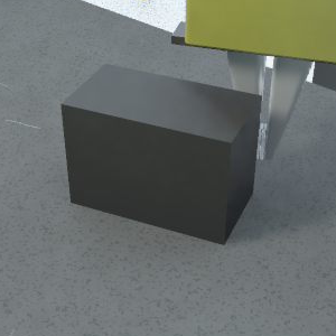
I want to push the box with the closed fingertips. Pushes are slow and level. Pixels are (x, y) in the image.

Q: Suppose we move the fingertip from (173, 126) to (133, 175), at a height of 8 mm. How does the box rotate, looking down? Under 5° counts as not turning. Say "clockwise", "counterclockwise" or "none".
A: counterclockwise
